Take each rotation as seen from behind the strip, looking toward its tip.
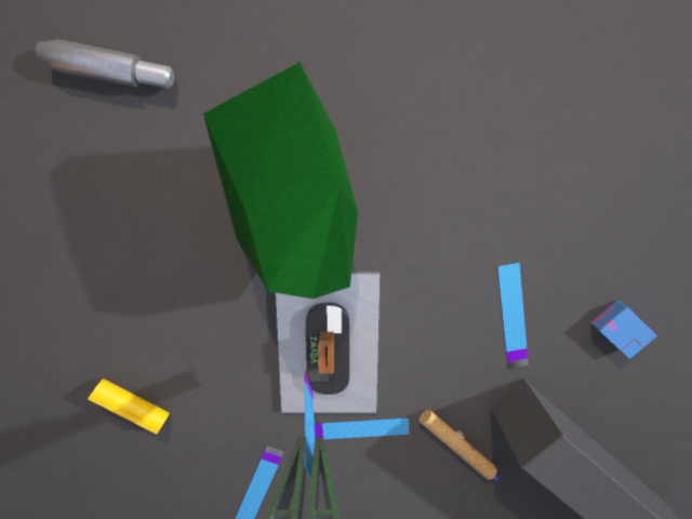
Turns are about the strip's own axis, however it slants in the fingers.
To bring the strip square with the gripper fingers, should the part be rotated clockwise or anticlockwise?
Clockwise

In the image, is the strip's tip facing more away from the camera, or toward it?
Away

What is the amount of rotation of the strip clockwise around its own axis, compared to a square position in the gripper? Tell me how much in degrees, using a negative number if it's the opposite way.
-17
